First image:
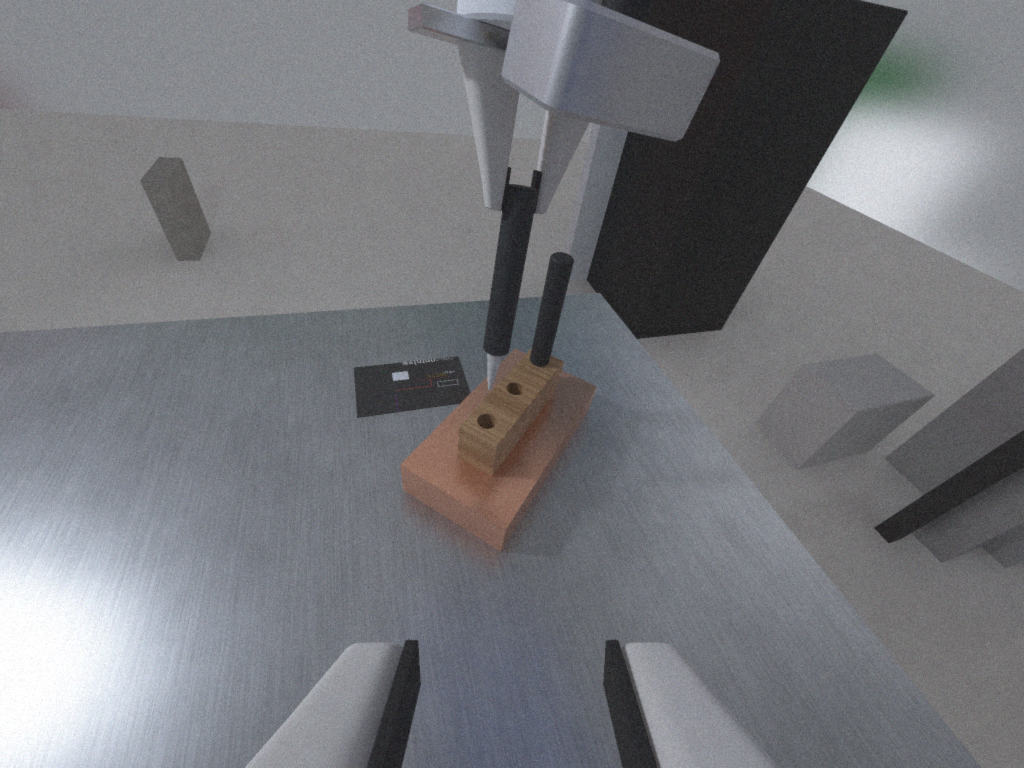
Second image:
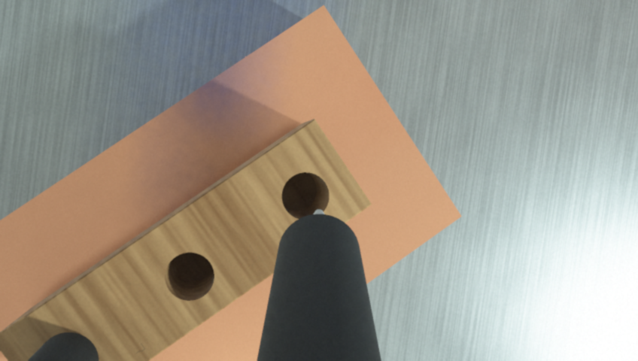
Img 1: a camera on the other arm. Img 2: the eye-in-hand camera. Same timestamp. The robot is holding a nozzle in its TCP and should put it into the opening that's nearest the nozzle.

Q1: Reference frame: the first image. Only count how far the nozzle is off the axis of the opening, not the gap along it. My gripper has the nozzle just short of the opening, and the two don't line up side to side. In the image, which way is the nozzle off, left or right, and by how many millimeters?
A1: Left, 0.8 mm

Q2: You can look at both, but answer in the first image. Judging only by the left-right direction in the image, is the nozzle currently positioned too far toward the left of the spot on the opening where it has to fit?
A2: Yes

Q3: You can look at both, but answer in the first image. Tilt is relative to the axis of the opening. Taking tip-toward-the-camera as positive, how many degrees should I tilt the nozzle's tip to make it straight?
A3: -12 degrees

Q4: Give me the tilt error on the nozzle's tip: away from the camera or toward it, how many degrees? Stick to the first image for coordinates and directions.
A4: Toward the camera, 12°

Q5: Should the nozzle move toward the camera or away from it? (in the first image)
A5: toward

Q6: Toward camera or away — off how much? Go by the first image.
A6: 1.5 mm away from the camera.

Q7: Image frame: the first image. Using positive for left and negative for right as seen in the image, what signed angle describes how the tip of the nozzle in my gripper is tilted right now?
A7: 2°

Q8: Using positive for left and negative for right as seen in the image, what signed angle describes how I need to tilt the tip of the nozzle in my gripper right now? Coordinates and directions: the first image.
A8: -2°

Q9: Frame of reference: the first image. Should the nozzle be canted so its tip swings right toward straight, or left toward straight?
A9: Right
